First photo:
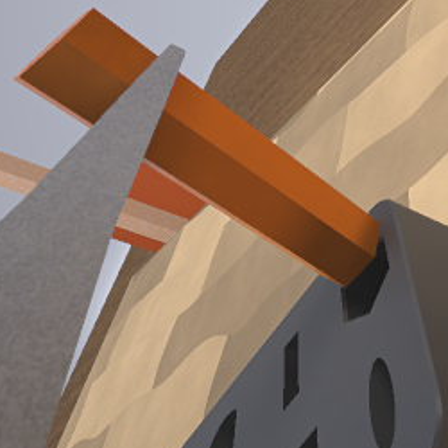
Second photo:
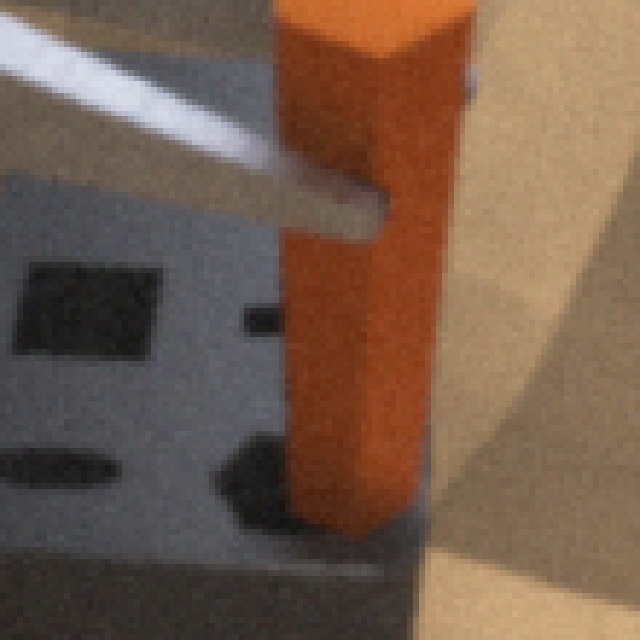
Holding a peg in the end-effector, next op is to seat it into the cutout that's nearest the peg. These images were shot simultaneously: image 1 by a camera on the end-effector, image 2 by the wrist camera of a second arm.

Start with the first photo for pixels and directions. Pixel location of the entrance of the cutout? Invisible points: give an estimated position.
[364, 278]
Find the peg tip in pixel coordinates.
[353, 250]
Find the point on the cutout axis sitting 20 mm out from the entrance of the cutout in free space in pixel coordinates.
[308, 258]
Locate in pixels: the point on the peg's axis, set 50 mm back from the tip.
[234, 168]
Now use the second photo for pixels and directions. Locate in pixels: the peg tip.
[349, 475]
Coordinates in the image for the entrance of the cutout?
[287, 482]
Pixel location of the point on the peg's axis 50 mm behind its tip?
[357, 292]
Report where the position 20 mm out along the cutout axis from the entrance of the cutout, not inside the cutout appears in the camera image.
[287, 397]
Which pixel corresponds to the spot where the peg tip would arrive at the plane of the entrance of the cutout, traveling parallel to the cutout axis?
[349, 486]
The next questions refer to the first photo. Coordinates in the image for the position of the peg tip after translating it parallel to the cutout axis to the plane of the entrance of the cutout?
[360, 253]
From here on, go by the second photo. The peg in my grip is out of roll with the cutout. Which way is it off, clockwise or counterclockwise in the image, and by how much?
Clockwise, by 22°.
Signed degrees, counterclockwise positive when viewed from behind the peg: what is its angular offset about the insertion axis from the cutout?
-22
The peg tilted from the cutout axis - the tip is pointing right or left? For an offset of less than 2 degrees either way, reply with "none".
none
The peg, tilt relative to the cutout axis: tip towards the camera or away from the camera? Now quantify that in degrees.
away, 13 degrees
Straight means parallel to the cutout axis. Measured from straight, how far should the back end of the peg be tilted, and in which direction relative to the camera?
13°, away from the camera
